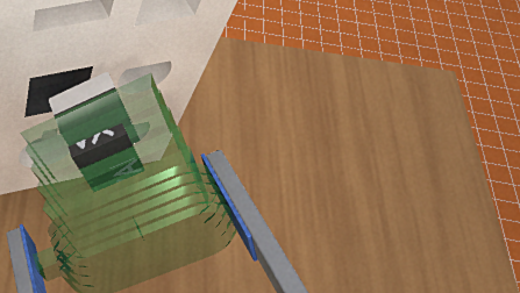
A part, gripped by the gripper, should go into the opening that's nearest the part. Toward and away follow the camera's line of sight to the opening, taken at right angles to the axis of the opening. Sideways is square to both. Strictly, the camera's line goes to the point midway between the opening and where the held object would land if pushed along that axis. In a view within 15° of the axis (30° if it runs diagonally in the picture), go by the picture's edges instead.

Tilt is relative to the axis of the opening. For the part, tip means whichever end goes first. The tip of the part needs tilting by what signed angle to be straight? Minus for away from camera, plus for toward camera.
+9°
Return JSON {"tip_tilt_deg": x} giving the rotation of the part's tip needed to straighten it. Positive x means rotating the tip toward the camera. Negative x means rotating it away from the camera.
{"tip_tilt_deg": 9}
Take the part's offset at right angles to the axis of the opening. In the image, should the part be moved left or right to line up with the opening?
Left
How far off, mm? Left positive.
-6.9 mm
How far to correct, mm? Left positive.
6.9 mm
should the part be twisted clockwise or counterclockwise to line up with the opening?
clockwise
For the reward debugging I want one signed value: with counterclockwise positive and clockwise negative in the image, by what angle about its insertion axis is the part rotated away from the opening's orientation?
26°
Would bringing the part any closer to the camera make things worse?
Yes
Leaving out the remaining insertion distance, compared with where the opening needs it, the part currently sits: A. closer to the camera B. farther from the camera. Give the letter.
A
